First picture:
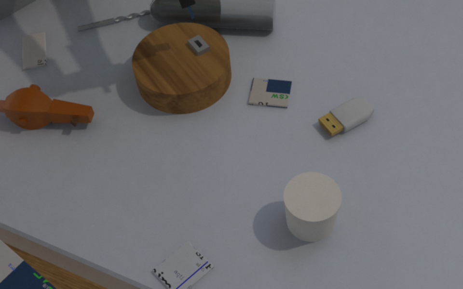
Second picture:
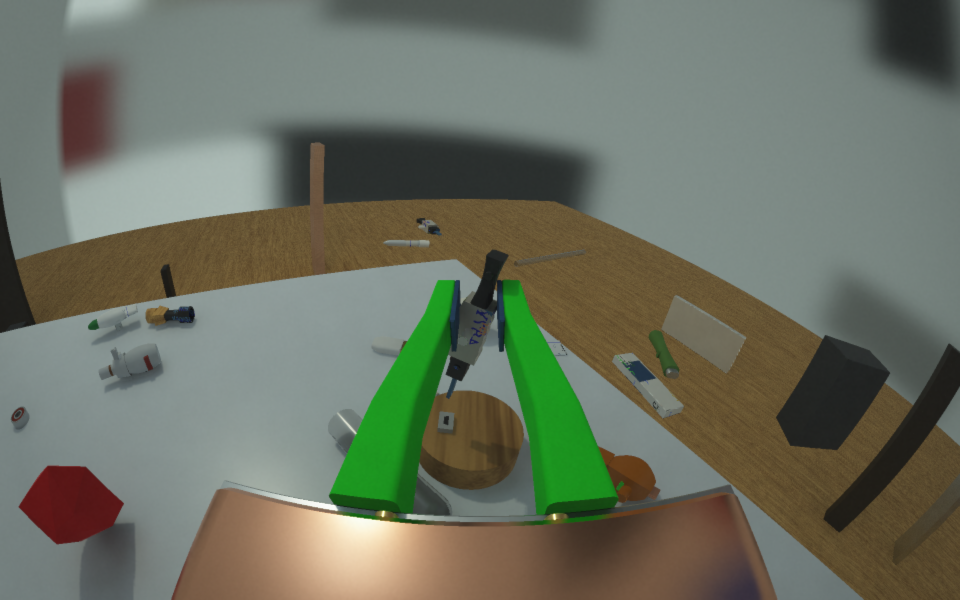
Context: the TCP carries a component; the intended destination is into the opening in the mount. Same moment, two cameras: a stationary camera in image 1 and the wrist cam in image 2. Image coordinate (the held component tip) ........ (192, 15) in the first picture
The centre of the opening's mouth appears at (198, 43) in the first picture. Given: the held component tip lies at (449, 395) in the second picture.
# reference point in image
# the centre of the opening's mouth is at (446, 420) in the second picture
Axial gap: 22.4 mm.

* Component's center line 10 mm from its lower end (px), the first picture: (188, 4)
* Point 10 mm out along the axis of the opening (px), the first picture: (196, 32)
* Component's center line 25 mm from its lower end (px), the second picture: (462, 357)
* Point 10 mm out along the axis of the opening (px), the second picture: (447, 408)
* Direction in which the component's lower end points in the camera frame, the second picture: [-0.31, 0.87, 0.38]
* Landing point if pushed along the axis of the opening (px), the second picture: (446, 423)
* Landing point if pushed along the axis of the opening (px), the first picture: (196, 41)

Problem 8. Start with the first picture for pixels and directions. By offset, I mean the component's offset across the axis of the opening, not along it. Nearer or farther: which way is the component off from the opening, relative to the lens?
Farther

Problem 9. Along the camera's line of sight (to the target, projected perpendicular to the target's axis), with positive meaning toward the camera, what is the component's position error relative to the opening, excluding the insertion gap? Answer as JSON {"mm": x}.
{"mm": -2.5}

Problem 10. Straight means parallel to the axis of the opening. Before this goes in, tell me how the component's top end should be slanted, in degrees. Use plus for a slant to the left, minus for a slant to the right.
-7°

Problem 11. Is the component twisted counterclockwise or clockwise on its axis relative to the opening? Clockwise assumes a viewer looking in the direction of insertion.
Clockwise

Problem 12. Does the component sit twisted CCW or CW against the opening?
It sits twisted 15° CW.

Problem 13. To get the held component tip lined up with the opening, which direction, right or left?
Right

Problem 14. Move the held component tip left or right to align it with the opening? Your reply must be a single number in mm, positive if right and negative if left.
1.3
